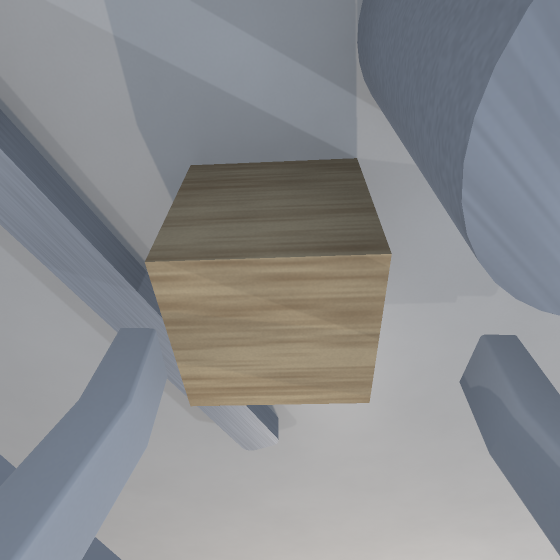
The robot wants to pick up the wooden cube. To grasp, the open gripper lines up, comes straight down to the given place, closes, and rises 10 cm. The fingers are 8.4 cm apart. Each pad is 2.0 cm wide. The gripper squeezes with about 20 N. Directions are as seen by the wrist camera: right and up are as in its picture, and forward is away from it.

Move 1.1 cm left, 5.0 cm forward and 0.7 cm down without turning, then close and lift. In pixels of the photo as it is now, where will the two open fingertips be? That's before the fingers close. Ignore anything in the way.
(171, 347) and (381, 351)

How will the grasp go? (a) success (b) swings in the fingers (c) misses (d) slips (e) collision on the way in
a

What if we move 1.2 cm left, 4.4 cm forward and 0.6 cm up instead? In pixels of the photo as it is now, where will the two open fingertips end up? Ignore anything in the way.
(164, 318) and (383, 322)

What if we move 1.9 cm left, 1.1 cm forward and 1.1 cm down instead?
(111, 383) and (389, 388)

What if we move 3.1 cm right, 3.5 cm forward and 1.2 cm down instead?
(277, 369) and (510, 374)
